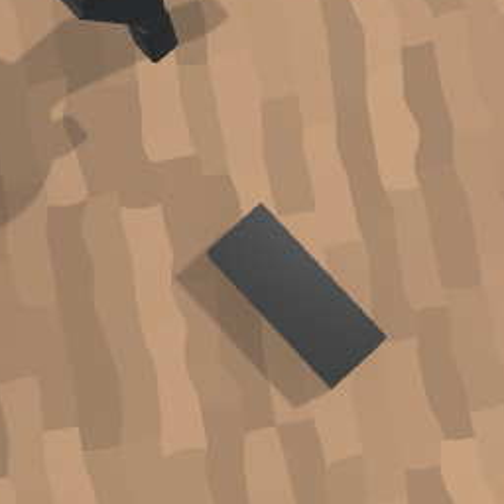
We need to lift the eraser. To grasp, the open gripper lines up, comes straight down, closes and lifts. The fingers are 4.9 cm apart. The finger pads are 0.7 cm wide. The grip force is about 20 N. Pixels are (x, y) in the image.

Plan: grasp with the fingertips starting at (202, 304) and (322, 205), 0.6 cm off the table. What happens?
It's held firmly, and lifts cleanly.
